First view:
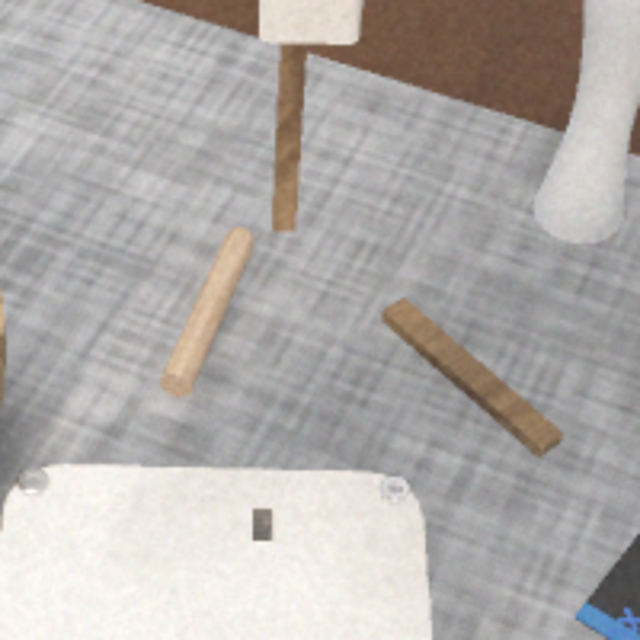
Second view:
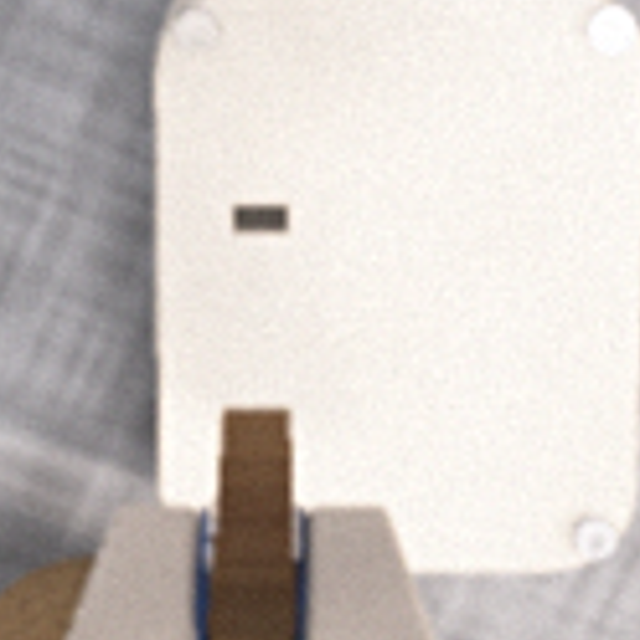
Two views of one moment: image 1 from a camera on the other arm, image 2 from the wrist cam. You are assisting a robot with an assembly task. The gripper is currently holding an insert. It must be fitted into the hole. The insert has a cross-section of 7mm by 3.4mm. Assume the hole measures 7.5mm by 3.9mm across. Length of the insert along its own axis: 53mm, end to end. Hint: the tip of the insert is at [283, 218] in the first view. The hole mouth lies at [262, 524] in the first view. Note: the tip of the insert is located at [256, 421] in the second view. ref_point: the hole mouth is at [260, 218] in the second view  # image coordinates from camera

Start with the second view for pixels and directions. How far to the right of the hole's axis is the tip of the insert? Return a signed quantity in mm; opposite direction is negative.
-0.1
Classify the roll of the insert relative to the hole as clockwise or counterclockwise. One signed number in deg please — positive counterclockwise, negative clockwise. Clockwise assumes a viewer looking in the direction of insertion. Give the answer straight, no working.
0
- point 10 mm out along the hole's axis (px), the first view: [264, 493]
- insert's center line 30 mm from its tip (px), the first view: [292, 59]
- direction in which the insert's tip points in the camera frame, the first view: [-0.01, 0.59, 0.81]
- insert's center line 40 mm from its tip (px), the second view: [253, 587]
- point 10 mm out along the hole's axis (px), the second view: [260, 238]
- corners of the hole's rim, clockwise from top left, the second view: [232, 204], [288, 204], [288, 232], [232, 232]
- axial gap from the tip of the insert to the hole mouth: 80.6 mm
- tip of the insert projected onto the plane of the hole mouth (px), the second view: [259, 218]
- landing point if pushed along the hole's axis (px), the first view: [263, 523]
